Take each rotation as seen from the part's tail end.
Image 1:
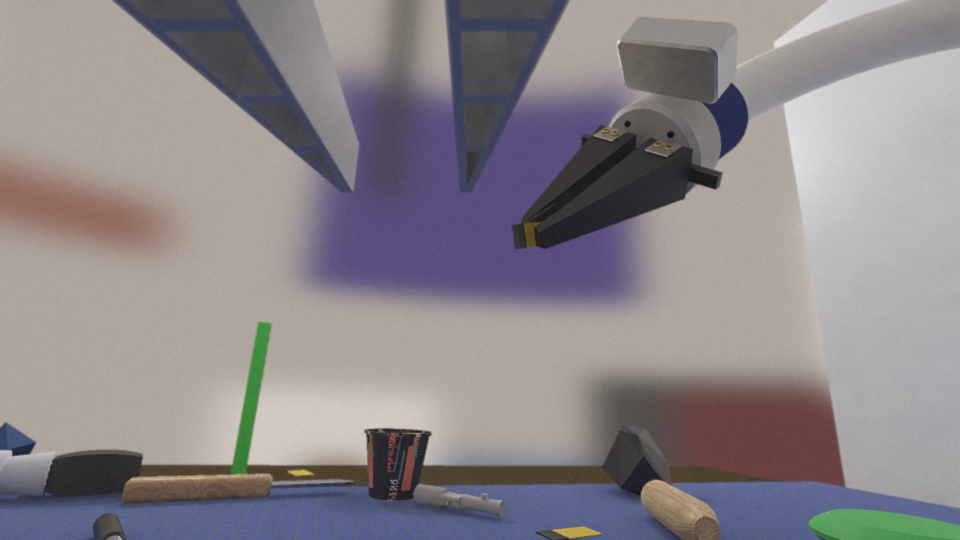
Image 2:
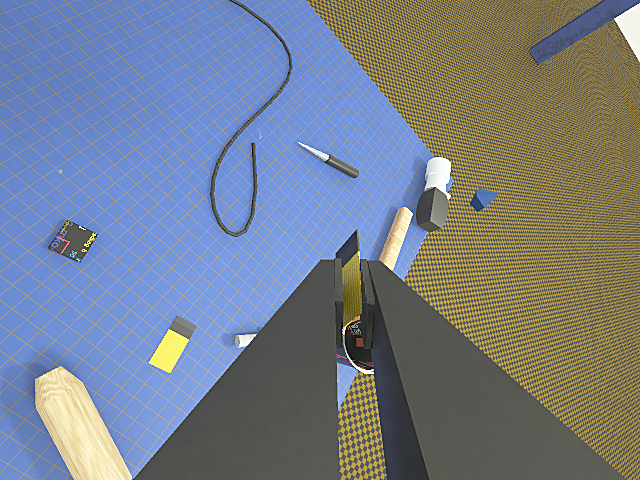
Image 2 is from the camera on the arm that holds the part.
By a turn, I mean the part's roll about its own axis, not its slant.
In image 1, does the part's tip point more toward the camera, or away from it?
toward
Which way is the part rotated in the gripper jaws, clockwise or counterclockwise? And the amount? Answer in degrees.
clockwise, 28°
